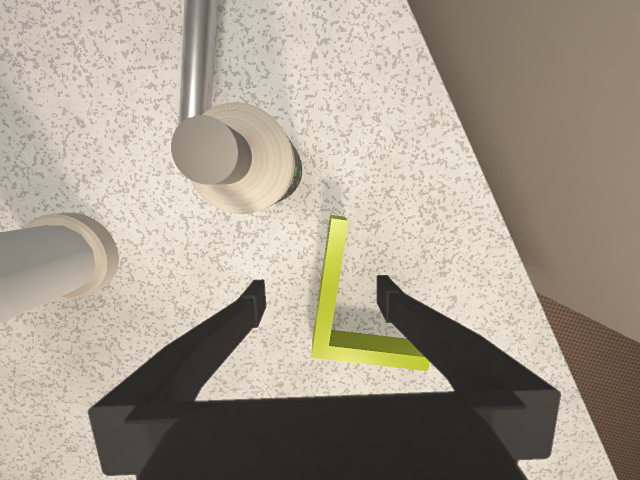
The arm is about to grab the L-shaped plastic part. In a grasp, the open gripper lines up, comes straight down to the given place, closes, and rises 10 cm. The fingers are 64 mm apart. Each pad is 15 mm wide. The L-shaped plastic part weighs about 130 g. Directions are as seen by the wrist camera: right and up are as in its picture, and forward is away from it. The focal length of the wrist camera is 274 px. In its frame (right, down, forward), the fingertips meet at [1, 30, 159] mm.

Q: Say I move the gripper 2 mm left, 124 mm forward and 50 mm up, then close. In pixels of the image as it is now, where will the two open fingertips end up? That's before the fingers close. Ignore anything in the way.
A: [287, 221] and [349, 219]

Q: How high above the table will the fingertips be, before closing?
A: 12 mm

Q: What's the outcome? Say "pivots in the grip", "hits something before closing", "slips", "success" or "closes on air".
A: success

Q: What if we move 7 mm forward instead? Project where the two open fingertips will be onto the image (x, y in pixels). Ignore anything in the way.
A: [267, 291] and [373, 287]

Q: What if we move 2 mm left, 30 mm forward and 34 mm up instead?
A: [271, 235] and [365, 232]

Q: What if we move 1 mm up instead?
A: [265, 292] and [376, 288]

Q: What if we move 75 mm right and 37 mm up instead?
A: [395, 228] and [505, 224]
